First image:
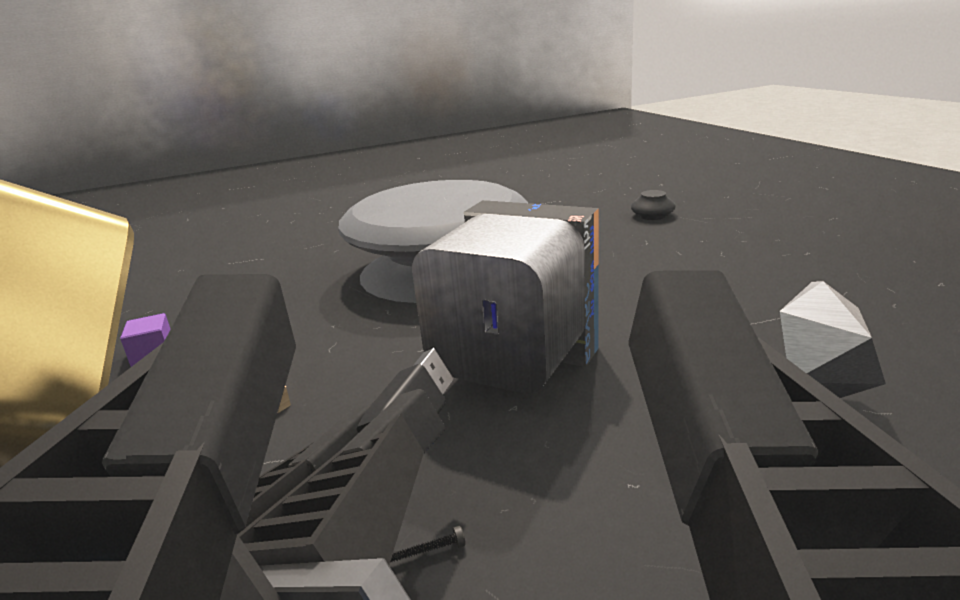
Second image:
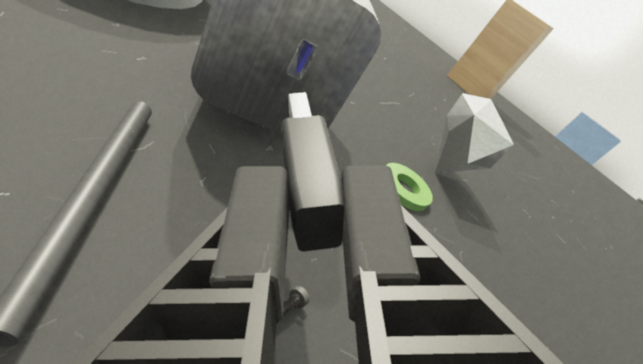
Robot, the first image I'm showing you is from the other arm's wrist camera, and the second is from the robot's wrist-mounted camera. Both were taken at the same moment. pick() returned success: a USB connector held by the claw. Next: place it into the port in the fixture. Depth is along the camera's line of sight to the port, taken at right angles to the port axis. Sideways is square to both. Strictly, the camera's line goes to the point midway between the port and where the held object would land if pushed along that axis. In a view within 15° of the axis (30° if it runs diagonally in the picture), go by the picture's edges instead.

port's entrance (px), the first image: (490, 317)
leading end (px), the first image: (438, 365)
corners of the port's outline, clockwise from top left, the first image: (482, 300), (495, 302), (498, 334), (485, 331)
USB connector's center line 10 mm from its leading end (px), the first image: (425, 383)
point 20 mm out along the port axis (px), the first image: (463, 343)
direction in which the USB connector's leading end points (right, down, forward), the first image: [0.34, -0.42, 0.84]
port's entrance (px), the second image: (301, 60)
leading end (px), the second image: (298, 113)
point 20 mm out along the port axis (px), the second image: (300, 87)
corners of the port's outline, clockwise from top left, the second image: (303, 39), (317, 46), (300, 79), (286, 72)
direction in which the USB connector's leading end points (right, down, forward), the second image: [-0.15, -0.69, 0.71]
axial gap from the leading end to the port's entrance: 35.0 mm
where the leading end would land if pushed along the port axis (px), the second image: (300, 59)
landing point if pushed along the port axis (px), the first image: (489, 317)
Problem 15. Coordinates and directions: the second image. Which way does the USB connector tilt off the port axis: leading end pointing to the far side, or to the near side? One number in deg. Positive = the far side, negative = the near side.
-3
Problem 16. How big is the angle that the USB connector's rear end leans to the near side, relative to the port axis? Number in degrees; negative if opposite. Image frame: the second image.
-3
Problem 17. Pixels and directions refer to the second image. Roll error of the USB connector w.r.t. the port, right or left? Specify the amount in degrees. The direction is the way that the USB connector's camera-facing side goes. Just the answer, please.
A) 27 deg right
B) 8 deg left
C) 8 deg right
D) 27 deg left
D
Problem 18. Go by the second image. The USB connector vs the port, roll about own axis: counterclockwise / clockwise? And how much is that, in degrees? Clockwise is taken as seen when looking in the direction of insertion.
counterclockwise, 27 deg
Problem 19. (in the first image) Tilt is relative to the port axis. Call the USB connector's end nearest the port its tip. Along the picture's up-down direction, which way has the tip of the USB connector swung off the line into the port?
Upward
